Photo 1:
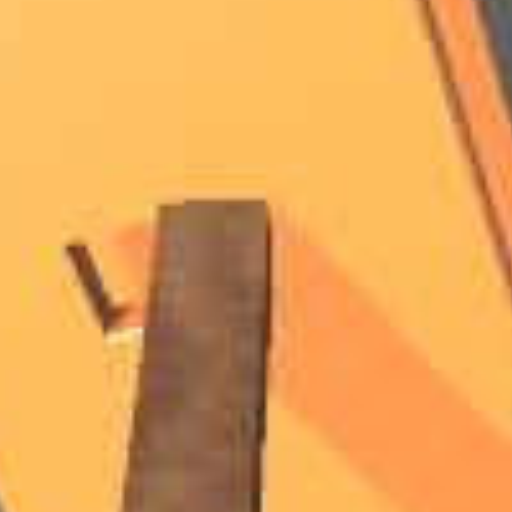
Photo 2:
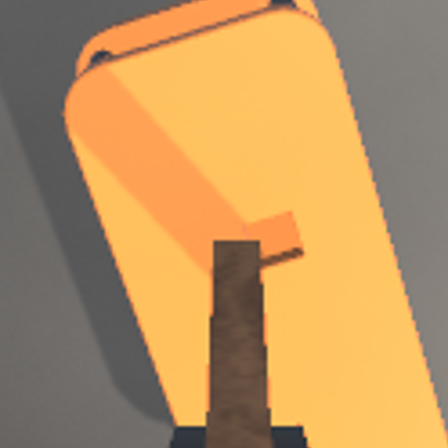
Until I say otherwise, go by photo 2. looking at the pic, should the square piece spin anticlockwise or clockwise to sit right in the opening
anticlockwise
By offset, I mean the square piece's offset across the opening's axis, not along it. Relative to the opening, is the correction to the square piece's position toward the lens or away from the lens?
Toward the lens
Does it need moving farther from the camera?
No.
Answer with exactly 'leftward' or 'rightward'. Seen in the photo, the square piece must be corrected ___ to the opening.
rightward
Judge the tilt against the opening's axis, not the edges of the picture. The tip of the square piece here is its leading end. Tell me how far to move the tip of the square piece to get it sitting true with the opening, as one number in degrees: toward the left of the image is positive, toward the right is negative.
2°
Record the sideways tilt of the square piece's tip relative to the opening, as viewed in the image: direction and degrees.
Right, 2°
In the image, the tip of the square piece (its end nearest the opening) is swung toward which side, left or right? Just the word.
right
